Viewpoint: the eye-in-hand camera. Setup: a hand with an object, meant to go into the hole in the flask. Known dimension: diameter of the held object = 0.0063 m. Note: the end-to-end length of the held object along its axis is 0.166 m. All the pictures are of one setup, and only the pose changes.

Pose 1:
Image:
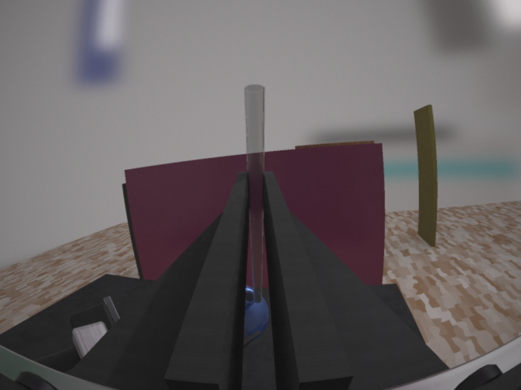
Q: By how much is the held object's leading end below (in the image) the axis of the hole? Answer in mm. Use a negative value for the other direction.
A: 3.9
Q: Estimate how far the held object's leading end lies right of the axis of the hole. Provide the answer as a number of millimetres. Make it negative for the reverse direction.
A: 5.2
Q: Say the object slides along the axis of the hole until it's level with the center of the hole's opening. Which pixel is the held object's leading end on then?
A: [255, 302]
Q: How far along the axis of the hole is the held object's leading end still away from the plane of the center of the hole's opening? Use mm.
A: 6.3 mm

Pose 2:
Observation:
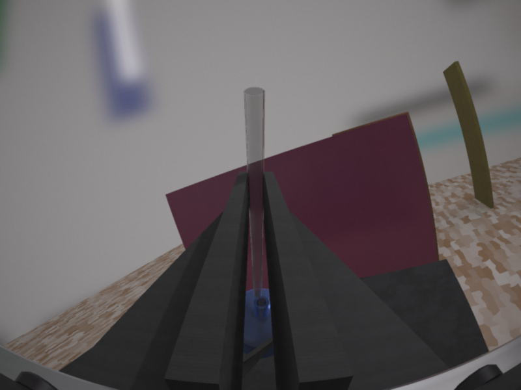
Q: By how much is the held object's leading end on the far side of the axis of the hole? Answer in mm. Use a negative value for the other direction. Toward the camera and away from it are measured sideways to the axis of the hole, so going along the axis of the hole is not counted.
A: 3.0
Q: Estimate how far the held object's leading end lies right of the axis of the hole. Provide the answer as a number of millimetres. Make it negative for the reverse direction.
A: -2.9
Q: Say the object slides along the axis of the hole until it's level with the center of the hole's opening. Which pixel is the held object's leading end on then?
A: [257, 298]
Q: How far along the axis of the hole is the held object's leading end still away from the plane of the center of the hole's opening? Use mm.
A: 10.8 mm

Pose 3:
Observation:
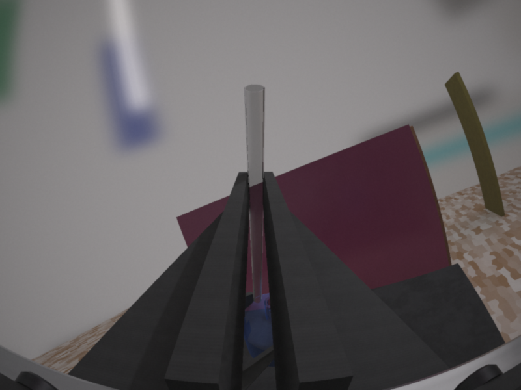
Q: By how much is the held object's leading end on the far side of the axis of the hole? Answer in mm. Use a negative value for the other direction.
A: -2.5
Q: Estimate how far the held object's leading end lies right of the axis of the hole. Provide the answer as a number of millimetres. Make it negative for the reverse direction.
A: -11.2
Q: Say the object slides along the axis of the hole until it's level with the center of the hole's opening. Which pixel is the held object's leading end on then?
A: [258, 305]
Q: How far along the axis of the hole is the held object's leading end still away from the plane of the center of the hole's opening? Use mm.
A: 12.3 mm
